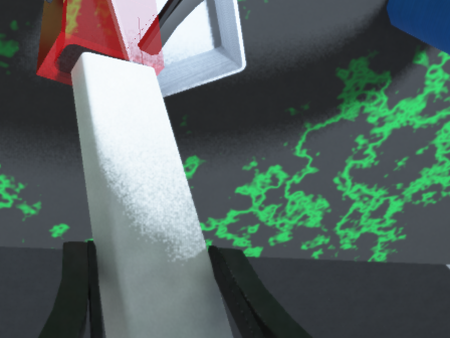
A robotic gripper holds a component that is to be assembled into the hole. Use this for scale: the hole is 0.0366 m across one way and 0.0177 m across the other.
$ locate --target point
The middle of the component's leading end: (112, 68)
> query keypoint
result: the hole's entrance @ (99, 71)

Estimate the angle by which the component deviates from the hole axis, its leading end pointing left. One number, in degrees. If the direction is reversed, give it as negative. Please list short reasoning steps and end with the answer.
Leading end at (112, 68)
50 mm back along its center line: (135, 178)
If it were straight, that would be at (115, 180)
The difference has a component of 20.3 px right
At about 3.02 px/mm, that's 20.3 / 3.02 = 6.7 mm
Its tail end leans asin(6.7 / 50) = 8° that way, so its leading end points left
So: 8

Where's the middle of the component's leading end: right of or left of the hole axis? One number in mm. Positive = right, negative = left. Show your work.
Leading end at (112, 68), hole at (99, 71)
Gap along the axis ≈ 5.4 mm
Pushed straight in, it lands at (112, 59)
Its miss has a component of 13.2 px right
Scale that way ≈ 2.4 px/mm
Offset = 13.2 / 2.4 = 5.5 mm
So: 5.5

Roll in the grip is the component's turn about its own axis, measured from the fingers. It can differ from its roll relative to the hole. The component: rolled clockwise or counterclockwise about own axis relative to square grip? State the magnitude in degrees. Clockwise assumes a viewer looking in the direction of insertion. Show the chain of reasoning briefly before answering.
Across its leading end, its midline runs from (78, 61) to (144, 76)
Square in the fingers, that would run from (75, 70) to (148, 67)
So it's rolled about 21° clockwise
So: Clockwise, 21°

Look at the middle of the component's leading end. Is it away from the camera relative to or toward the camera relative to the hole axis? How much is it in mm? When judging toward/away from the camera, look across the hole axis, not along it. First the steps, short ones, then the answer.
Leading end at (112, 68), hole at (99, 71)
Gap along the axis ≈ 5.4 mm
Pushed straight in, it lands at (112, 59)
Its miss has a component of 11.6 px toward the camera
Scale that way ≈ 1.62 px/mm
Offset = 11.6 / 1.62 = 7.2 mm
So: Toward, 7.2 mm
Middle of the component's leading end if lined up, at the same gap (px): (99, 80)
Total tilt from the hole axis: 8°
